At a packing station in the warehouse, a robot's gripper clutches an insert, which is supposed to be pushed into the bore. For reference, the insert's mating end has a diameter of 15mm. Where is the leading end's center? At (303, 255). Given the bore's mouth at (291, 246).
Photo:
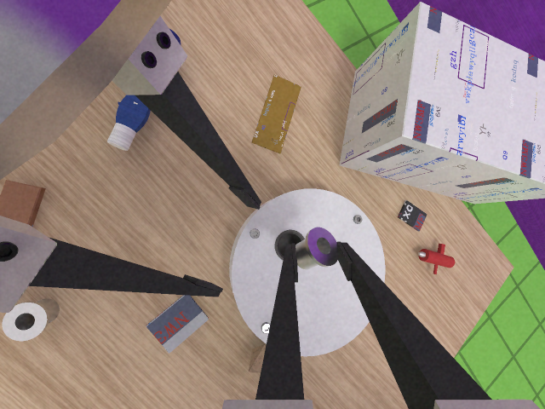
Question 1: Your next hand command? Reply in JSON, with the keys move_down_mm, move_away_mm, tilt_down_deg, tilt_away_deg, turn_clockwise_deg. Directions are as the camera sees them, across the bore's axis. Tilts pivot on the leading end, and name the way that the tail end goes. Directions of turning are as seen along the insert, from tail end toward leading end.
{"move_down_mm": -3.6, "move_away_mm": 1.8, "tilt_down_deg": 28, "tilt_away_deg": -12, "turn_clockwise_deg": 0}
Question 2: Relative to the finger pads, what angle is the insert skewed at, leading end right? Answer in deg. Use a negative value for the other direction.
-35
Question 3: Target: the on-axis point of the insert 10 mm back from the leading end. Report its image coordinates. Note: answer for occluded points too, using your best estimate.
(315, 250)
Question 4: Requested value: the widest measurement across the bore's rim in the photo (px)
25
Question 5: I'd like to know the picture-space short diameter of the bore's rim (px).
24
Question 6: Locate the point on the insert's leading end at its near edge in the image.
(292, 251)
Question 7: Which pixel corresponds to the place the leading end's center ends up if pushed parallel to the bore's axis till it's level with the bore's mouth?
(287, 250)
